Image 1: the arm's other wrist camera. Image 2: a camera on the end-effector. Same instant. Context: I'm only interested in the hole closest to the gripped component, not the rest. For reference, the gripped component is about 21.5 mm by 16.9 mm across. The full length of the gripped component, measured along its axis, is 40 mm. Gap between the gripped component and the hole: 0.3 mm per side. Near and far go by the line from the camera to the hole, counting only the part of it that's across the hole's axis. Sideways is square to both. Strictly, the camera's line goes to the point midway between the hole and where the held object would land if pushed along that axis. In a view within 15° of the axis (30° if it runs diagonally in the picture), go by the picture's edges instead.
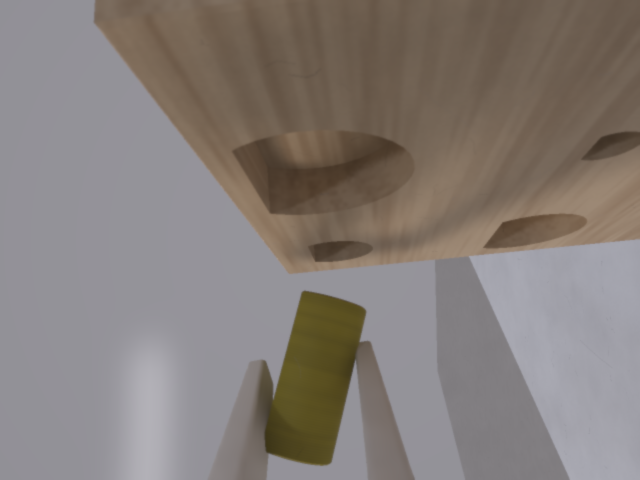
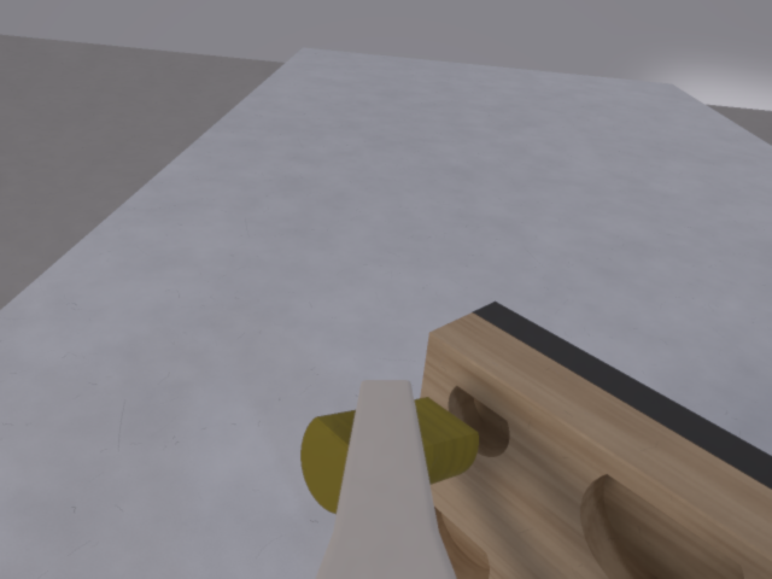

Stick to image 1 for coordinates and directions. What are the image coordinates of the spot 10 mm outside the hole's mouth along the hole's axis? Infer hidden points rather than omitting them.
(337, 287)

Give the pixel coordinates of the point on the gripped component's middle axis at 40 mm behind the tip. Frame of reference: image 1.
(290, 451)

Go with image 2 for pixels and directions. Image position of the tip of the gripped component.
(445, 434)

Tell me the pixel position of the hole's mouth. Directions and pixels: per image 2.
(477, 420)

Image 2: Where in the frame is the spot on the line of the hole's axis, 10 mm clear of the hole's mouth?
(453, 435)

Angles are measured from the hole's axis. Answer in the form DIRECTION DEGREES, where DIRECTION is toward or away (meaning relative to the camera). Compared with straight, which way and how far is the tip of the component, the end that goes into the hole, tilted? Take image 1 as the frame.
toward 2

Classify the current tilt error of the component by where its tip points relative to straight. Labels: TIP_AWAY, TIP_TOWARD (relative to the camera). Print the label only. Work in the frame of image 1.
TIP_TOWARD

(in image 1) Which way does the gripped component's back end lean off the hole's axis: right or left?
left

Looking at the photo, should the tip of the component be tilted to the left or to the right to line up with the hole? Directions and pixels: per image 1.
To the left.

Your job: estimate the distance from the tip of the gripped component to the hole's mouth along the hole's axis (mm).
14 mm

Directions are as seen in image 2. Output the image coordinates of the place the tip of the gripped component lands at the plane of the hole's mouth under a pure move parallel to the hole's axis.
(479, 413)

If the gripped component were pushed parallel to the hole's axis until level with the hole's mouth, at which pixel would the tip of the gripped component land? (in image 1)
(324, 253)

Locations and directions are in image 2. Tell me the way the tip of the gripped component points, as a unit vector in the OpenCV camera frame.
[0.68, 0.02, 0.73]

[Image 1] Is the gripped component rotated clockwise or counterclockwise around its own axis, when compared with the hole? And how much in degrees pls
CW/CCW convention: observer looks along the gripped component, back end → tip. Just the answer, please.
counterclockwise, 2°

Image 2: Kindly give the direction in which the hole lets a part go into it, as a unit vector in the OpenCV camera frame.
[0.74, -0.28, 0.61]

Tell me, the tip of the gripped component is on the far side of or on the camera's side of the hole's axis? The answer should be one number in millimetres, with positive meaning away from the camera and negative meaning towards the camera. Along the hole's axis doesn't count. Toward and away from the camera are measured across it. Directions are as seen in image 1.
0

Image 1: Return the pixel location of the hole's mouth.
(334, 252)

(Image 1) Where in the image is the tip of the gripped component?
(328, 300)

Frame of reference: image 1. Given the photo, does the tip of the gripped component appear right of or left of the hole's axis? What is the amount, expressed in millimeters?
left, 3 mm

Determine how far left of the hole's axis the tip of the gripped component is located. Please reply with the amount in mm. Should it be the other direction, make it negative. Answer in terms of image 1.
+3
